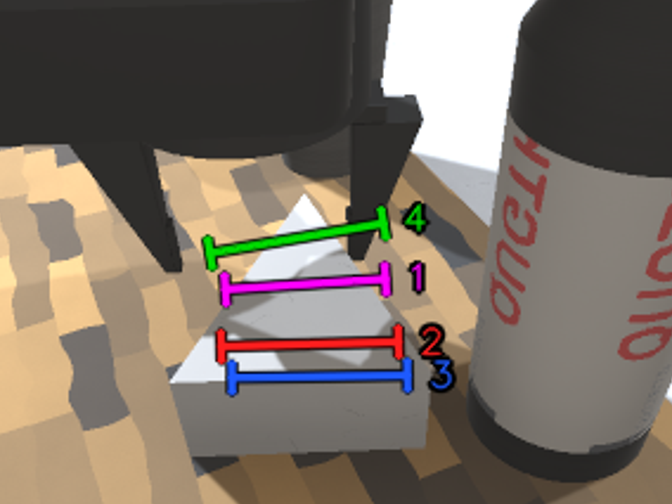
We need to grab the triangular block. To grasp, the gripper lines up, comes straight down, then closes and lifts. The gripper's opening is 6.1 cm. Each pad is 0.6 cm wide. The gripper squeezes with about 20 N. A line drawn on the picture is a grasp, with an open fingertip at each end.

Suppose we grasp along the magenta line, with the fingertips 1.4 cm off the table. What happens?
It's held firmly, and lifts cleanly.
